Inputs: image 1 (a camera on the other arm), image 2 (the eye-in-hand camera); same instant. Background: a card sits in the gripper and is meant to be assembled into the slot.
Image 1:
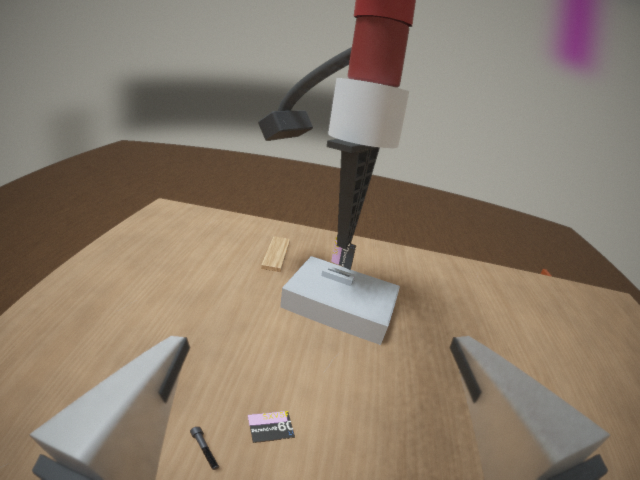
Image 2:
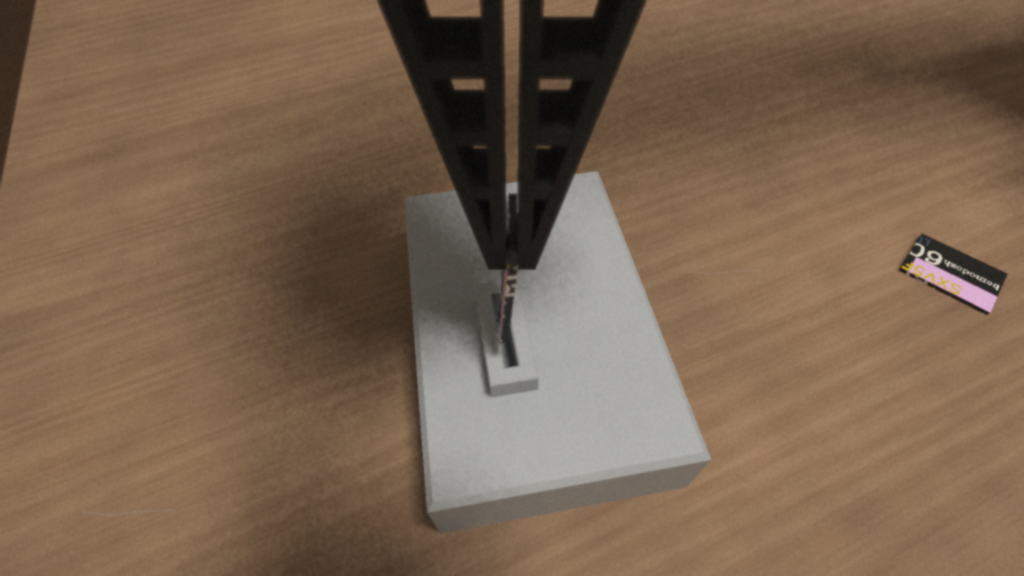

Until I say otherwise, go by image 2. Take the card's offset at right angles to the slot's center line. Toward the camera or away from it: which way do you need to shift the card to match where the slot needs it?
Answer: Toward
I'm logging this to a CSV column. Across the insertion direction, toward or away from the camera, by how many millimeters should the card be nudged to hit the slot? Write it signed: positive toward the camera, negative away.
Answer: 1
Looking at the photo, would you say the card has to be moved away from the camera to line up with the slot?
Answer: No
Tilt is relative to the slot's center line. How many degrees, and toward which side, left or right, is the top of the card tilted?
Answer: 5 degrees, right
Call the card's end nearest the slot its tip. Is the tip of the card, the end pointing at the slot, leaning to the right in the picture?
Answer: No
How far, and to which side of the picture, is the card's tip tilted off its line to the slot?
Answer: 5° to the left
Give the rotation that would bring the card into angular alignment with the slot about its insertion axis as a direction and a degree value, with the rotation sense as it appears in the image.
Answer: anticlockwise 10 deg
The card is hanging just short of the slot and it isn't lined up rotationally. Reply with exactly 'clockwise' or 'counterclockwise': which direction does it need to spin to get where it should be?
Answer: counterclockwise
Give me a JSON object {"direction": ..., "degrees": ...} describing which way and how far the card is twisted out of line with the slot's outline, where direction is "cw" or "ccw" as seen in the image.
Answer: {"direction": "cw", "degrees": 10}
